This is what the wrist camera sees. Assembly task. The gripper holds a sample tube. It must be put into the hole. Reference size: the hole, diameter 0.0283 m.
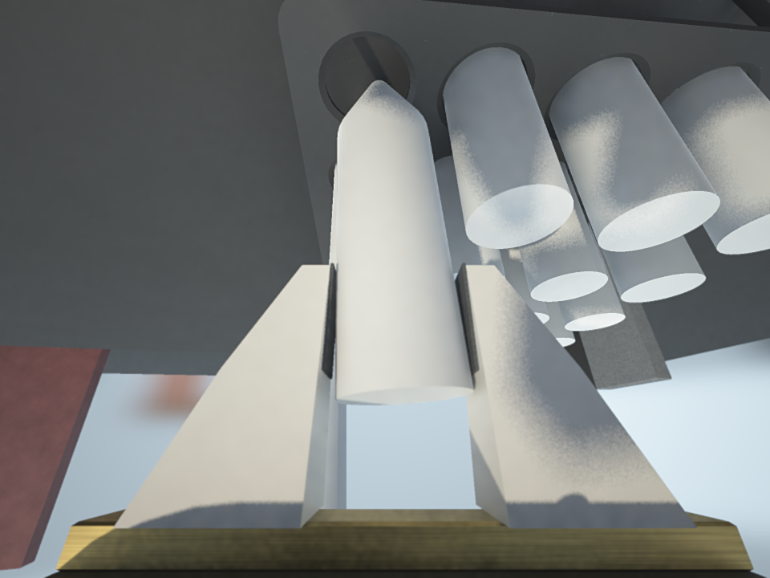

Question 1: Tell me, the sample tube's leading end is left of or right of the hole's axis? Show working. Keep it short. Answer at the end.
Leading end at (379, 90), hole at (367, 88)
Gap along the axis ≈ 1.2 mm
Pushed straight in, it lands at (378, 88)
Its miss has a component of 11.1 px right
Scale that way ≈ 3.01 px/mm
Offset = 11.1 / 3.01 = 3.7 mm
=> Right
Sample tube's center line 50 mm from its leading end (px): (388, 210)
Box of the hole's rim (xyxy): [324, 39, 410, 126]
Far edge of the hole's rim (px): (369, 126)
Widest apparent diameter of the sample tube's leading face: 21 px
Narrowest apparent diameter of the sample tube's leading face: 20 px
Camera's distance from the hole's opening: 12.4 cm
